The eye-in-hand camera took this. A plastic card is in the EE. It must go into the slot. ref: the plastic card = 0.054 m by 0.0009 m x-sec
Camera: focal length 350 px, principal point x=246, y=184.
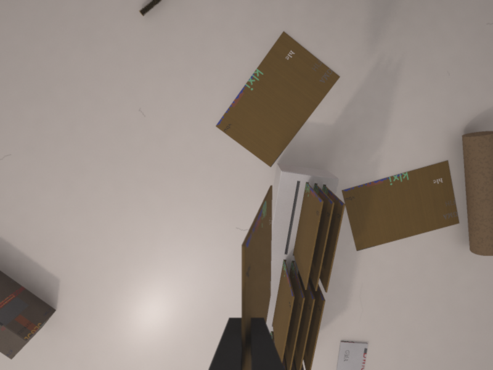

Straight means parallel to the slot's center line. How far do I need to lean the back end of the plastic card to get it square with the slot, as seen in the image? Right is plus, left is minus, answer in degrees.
7°

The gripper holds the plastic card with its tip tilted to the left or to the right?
The tip is tilted to the right.

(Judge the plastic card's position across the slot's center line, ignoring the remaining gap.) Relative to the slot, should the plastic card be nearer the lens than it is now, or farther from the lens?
Farther

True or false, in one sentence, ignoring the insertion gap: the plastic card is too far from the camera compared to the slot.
False, it is not too far from the camera.

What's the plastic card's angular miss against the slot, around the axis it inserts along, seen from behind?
8 degrees counterclockwise

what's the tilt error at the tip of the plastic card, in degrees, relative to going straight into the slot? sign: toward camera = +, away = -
-5°

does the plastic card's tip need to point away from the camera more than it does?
no

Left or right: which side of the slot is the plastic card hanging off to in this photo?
left

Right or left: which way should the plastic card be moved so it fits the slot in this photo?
right
